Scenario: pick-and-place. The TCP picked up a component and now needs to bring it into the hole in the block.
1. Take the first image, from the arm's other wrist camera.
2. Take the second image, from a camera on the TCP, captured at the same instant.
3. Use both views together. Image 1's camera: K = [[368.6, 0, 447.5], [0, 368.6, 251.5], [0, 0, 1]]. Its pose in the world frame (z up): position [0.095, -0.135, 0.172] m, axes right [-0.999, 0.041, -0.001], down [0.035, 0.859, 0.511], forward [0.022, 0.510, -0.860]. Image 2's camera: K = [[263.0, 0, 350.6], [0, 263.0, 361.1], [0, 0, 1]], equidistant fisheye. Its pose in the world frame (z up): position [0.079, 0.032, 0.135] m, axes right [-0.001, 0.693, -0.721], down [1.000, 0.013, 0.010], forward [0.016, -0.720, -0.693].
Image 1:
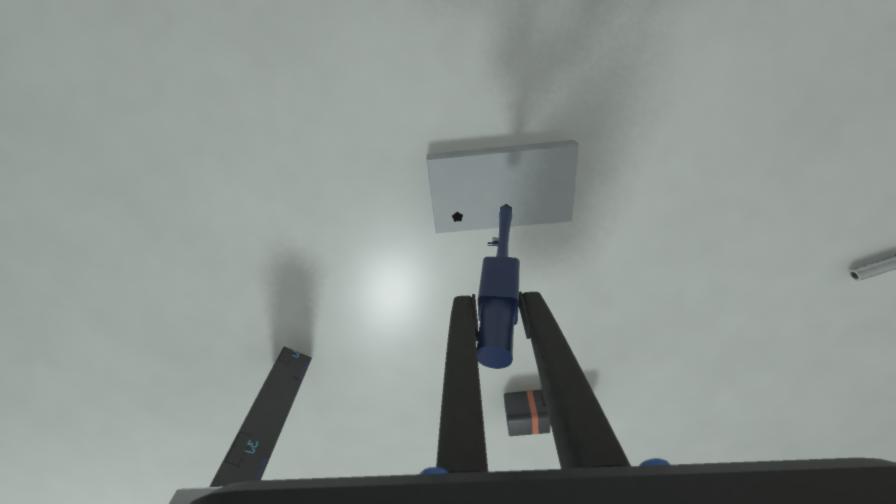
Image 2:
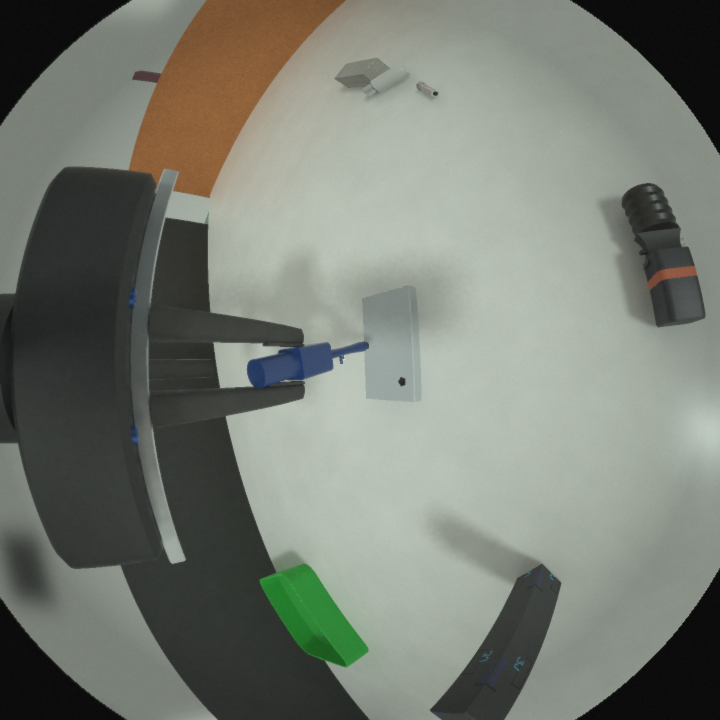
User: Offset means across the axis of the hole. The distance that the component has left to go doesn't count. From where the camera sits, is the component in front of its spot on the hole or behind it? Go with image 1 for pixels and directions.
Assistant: in front

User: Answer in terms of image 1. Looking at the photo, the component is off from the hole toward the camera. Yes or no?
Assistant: Yes

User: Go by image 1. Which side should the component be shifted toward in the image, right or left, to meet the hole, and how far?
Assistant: Left, 22.5 mm

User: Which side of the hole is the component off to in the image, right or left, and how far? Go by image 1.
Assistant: Right, 22.5 mm

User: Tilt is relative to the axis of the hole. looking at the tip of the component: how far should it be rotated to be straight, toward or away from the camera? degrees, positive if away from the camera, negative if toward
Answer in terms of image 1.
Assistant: +9°

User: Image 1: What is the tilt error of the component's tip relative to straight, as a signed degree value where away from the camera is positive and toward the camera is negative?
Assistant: -9°

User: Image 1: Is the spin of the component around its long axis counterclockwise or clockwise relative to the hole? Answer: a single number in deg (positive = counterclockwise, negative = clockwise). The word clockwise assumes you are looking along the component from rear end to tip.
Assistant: -1

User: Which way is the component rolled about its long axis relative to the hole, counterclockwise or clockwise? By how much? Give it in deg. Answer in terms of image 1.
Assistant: clockwise, 1°

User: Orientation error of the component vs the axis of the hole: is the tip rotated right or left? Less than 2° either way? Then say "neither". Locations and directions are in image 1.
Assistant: right

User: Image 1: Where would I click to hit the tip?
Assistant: (506, 208)

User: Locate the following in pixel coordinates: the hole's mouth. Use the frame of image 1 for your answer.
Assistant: (457, 217)

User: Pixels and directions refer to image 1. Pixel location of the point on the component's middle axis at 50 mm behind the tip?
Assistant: (499, 295)

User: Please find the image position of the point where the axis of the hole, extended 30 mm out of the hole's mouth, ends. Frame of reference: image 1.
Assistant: (459, 247)

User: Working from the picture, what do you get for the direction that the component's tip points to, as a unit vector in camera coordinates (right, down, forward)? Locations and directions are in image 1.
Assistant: [0.16, -0.66, 0.73]

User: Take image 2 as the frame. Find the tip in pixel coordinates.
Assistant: (365, 345)

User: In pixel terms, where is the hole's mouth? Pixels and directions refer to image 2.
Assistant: (402, 381)

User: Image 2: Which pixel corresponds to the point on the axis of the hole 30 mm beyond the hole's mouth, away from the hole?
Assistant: (367, 385)

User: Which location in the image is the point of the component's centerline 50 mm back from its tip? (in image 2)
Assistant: (302, 361)

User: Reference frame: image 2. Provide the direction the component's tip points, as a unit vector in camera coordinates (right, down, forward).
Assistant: [0.57, -0.18, 0.80]

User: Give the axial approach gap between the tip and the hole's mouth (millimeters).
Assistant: 18.6 mm

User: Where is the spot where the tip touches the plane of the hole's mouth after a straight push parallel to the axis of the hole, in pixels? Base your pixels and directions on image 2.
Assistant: (386, 346)

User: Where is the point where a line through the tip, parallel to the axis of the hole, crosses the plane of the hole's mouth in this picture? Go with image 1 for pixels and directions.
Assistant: (500, 192)
